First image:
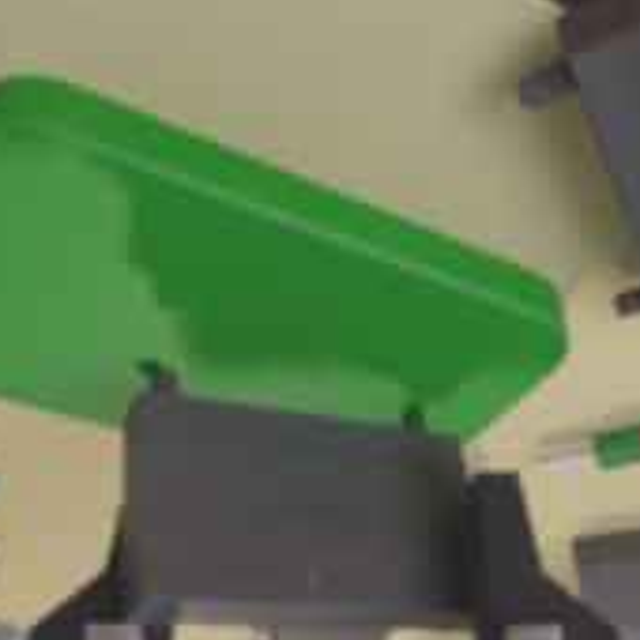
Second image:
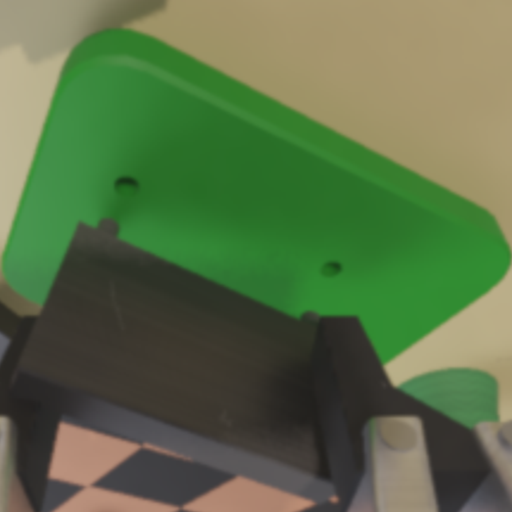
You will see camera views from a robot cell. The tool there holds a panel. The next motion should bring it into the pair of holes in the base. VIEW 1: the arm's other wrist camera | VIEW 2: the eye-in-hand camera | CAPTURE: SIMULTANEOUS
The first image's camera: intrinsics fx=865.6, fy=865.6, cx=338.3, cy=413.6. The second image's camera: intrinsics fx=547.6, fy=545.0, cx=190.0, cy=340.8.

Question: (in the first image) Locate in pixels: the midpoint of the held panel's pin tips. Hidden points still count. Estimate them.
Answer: [296, 393]
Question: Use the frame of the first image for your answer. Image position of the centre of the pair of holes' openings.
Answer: [275, 403]
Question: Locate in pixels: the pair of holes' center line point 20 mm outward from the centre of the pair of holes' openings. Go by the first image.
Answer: [271, 511]
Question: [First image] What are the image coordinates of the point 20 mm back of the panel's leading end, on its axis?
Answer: [312, 507]
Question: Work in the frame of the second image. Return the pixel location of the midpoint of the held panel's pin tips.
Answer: [215, 272]
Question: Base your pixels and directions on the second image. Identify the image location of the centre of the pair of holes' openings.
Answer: [236, 231]
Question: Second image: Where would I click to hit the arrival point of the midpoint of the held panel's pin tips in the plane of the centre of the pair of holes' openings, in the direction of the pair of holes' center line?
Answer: [214, 260]
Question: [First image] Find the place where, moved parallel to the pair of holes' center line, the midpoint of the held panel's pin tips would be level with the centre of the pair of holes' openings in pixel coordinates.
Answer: [296, 376]
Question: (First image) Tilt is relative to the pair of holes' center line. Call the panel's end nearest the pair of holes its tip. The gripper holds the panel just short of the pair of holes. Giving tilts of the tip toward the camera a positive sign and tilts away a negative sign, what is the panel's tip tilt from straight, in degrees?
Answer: +1.6°
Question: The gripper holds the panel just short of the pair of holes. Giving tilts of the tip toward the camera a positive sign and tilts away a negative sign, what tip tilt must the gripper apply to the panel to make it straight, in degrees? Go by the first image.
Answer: -1.6°
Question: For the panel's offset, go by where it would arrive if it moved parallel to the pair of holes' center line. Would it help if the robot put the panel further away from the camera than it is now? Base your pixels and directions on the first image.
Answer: Yes
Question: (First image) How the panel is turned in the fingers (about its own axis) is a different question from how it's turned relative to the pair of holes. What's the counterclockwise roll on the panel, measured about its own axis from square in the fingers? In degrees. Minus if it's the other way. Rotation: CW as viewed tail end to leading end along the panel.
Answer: -25.5
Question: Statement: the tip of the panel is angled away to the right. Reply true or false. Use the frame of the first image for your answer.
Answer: false
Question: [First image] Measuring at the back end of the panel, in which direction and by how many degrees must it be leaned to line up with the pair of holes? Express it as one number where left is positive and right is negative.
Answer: +7.7°
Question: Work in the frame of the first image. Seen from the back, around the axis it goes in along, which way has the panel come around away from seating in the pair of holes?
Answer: Counterclockwise
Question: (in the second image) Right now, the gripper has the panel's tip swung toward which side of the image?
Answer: Right
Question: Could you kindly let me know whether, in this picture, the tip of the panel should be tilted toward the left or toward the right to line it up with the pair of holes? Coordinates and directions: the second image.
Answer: The tip should be tilted toward the left.
